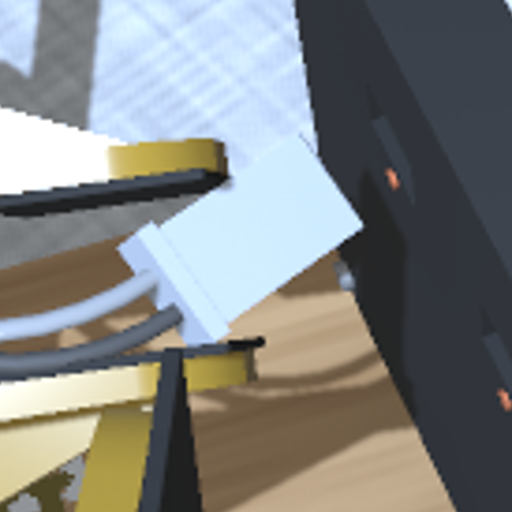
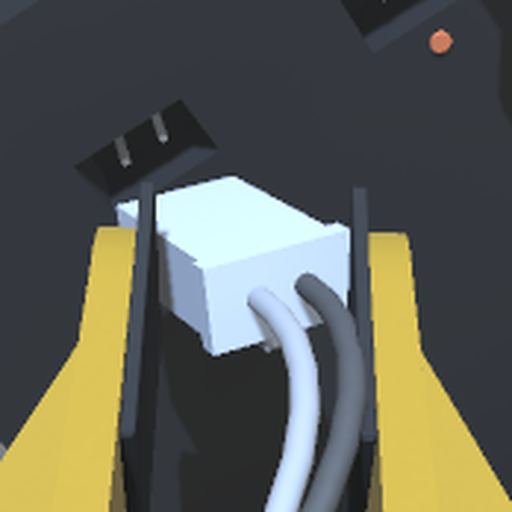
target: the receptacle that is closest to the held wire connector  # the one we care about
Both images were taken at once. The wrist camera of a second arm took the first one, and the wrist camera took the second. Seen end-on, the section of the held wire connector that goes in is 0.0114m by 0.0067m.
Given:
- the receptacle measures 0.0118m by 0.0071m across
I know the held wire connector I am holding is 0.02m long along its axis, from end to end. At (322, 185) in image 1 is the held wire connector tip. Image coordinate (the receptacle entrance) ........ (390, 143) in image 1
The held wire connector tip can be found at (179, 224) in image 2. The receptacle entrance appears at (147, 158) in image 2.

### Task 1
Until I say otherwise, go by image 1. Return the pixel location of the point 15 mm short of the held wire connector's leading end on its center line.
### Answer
(208, 264)

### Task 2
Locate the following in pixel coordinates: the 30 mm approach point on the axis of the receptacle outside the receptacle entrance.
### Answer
(109, 247)

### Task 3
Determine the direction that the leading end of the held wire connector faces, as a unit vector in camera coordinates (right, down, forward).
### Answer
[0.70, -0.56, 0.44]

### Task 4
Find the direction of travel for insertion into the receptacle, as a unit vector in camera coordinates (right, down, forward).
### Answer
[0.91, -0.37, 0.20]

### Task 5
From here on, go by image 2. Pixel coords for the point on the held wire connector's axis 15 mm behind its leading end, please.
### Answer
(252, 272)

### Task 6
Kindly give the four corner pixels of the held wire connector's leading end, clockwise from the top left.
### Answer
(114, 204), (231, 175), (239, 244), (125, 275)

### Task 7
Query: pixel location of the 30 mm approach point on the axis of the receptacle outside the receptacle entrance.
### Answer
(211, 359)

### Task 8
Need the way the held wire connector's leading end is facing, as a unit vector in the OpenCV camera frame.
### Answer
[-0.47, -0.24, 0.85]

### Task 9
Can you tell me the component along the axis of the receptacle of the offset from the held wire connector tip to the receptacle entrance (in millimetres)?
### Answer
7.7 mm

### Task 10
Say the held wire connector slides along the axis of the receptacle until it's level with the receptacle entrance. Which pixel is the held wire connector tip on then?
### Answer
(163, 179)

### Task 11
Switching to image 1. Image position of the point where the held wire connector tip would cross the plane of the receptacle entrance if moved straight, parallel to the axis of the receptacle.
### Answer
(392, 159)

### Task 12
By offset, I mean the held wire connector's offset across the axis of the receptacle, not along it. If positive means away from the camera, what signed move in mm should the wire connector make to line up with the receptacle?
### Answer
-2.4 mm

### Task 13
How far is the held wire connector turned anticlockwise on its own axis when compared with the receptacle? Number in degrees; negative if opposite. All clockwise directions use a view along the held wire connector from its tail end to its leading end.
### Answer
-29.8

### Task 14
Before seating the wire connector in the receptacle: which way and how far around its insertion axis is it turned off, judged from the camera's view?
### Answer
clockwise 29.8°

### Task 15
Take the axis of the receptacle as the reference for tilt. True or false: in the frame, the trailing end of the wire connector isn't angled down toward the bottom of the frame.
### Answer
False

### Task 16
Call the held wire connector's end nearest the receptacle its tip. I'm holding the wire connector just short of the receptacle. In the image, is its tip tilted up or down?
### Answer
Up

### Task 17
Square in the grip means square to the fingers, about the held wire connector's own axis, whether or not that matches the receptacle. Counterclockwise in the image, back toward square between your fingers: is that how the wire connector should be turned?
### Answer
No

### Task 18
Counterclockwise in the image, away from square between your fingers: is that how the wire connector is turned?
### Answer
Yes

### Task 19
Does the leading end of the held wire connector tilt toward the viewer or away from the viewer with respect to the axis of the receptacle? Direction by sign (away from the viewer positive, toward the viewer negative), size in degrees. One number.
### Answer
17.2

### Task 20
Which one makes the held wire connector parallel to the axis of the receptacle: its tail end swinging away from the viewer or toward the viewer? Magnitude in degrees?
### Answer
Away, 17.2°
